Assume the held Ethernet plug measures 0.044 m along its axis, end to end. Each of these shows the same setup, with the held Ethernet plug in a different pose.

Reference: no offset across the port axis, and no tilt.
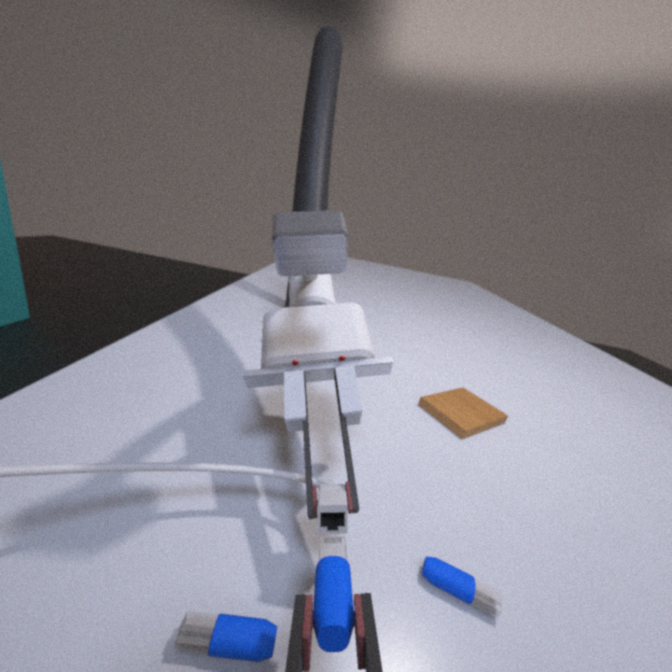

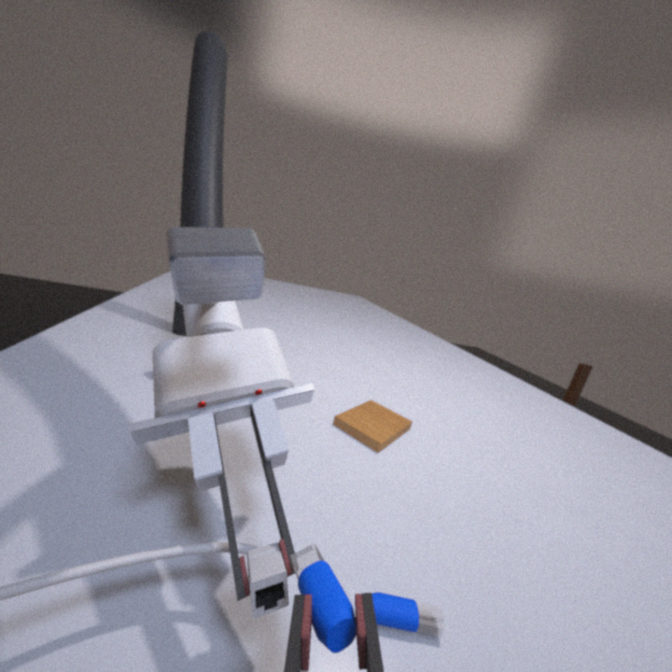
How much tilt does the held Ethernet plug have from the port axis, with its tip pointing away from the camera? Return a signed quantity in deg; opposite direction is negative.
1
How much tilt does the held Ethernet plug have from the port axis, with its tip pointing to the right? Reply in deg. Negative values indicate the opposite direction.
-2

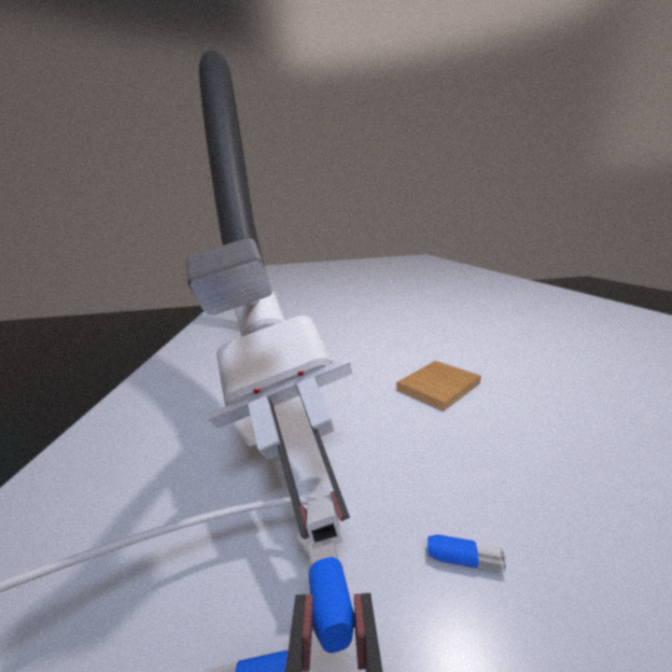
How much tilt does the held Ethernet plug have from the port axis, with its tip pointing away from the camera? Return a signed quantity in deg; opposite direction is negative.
1
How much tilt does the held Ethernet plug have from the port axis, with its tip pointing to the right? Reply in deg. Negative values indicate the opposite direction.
-5

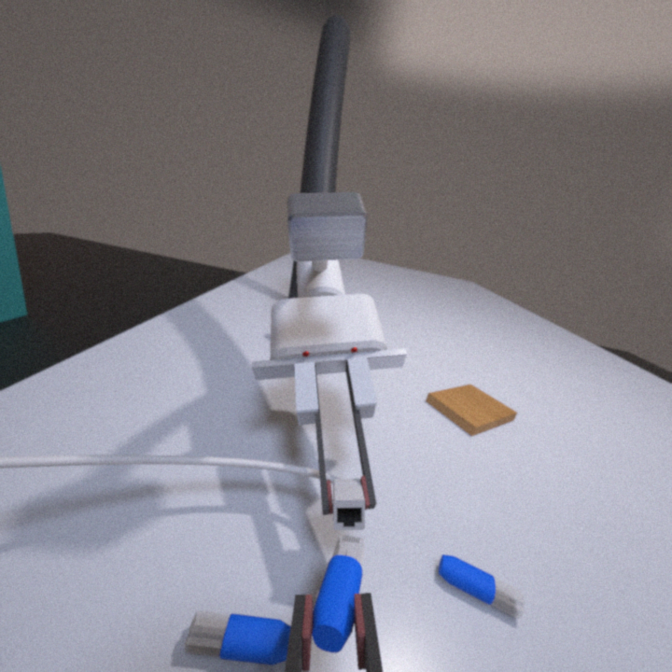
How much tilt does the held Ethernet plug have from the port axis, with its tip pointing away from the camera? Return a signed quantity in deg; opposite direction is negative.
0
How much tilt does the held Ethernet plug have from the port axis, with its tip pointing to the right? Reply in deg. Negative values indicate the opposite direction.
14

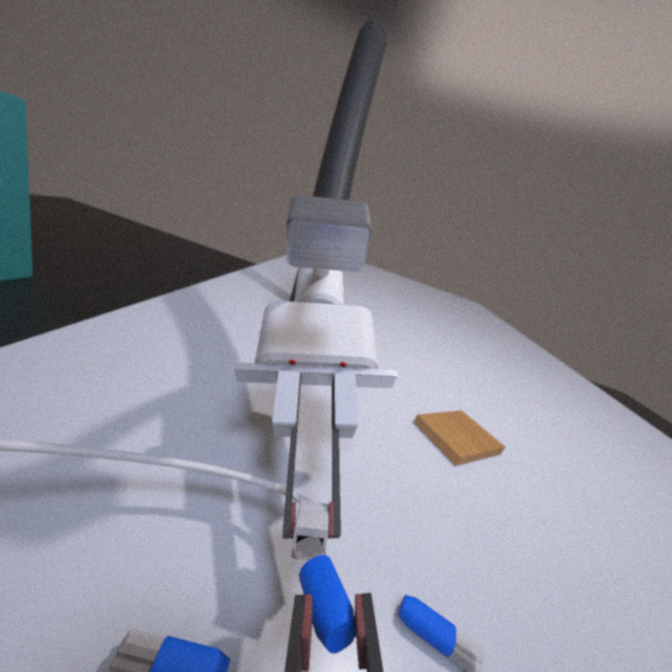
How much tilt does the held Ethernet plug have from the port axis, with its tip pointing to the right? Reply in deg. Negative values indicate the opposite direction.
-19

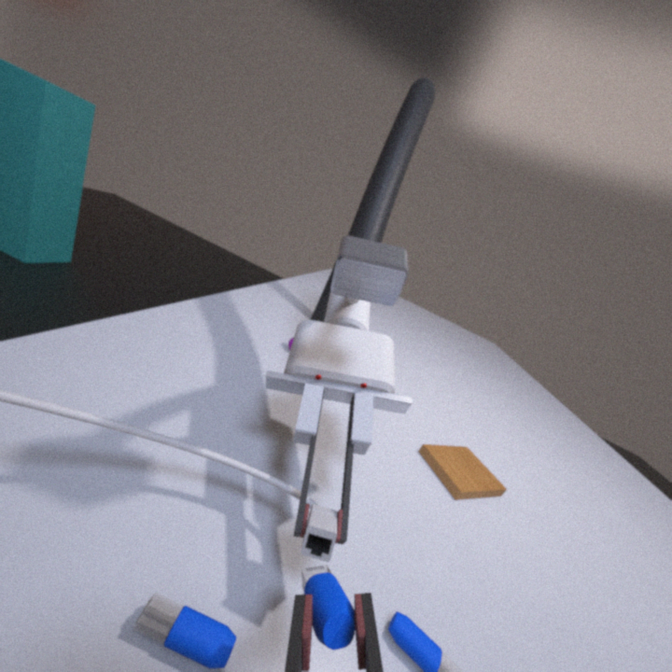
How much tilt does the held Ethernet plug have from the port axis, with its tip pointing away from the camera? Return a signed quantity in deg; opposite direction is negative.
17
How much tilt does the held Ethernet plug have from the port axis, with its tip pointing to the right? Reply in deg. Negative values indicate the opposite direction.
-13

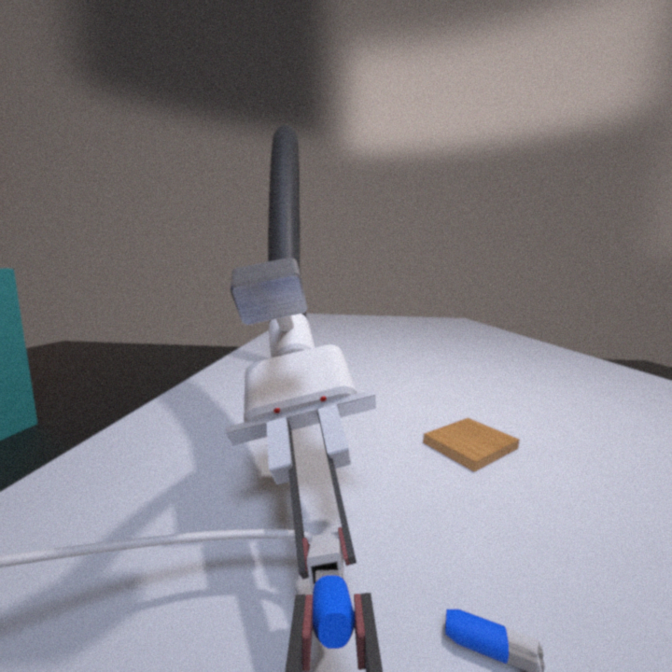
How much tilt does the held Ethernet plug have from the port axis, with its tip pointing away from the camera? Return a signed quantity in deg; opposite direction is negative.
11
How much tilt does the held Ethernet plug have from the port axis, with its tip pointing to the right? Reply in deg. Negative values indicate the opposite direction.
-4

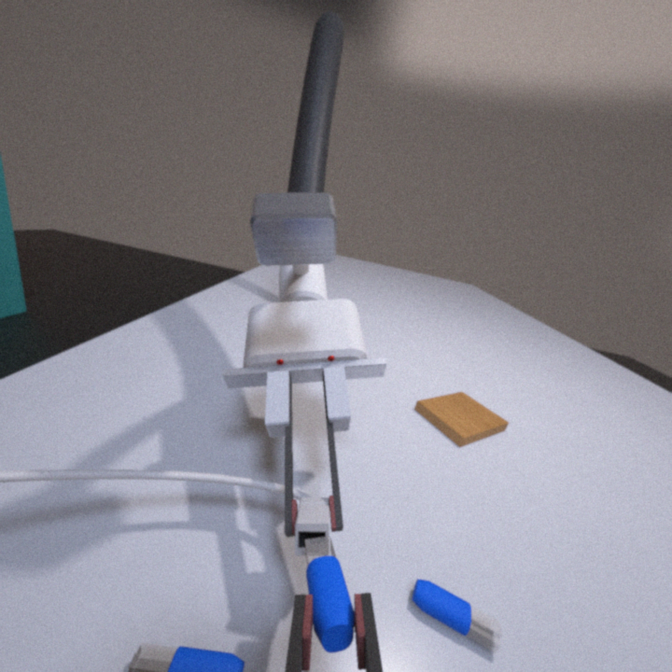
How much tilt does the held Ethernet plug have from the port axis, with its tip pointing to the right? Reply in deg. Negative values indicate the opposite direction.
-11
